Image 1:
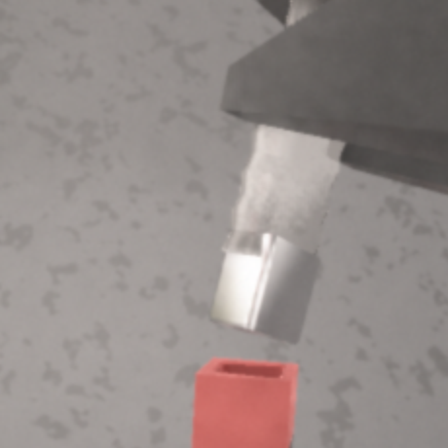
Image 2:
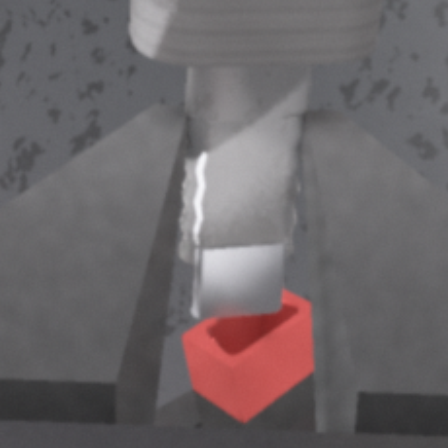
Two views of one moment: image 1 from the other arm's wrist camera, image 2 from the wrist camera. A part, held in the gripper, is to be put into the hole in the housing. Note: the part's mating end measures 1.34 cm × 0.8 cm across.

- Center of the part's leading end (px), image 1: [250, 331]
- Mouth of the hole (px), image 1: [250, 368]
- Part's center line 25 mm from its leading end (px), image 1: [299, 144]
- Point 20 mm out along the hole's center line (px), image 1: [260, 216]
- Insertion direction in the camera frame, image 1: [-0.06, 0.99, 0.16]
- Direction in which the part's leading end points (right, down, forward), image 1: [-0.25, 0.97, 0.02]
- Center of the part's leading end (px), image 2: [232, 300]
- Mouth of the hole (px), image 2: [250, 321]
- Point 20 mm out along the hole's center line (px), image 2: [228, 205]
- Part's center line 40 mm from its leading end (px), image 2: [252, 51]
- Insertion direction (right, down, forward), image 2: [0.16, 0.93, 0.32]
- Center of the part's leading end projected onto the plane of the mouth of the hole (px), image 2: [238, 329]
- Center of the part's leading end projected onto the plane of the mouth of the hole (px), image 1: [248, 371]
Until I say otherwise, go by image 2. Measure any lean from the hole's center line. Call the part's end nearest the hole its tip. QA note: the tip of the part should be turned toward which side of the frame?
Right
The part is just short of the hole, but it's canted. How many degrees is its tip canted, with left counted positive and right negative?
+13°
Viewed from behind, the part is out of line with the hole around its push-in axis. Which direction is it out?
Clockwise
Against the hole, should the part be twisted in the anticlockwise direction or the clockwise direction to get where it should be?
anticlockwise
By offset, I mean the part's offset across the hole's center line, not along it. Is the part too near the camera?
Yes
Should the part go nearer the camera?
No
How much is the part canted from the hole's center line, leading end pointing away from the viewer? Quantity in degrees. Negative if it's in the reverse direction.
+4
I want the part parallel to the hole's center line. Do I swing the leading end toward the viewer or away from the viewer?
Toward
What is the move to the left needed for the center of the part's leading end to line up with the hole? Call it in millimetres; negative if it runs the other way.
-2.0
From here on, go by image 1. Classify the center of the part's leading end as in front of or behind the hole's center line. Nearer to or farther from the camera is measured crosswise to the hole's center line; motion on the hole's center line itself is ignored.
In front
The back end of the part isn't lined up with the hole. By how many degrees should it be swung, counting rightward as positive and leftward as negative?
-11°
